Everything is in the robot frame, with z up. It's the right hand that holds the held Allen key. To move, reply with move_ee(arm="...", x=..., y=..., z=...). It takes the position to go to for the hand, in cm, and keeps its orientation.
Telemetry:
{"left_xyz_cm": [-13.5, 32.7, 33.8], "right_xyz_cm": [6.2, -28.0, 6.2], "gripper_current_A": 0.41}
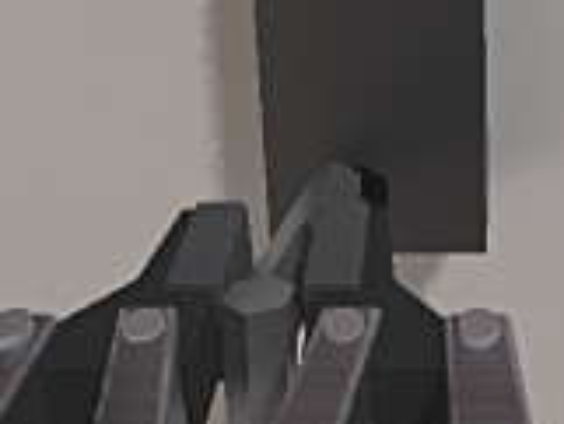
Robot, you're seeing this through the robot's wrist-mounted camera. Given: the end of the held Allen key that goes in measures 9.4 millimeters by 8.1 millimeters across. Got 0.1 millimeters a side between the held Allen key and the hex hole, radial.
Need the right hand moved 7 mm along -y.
move_ee(arm="right", x=6.2, y=-28.7, z=6.2)
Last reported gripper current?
0.41 A
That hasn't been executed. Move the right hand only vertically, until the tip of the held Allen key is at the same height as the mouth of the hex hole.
move_ee(arm="right", x=6.2, y=-28.0, z=5.8)
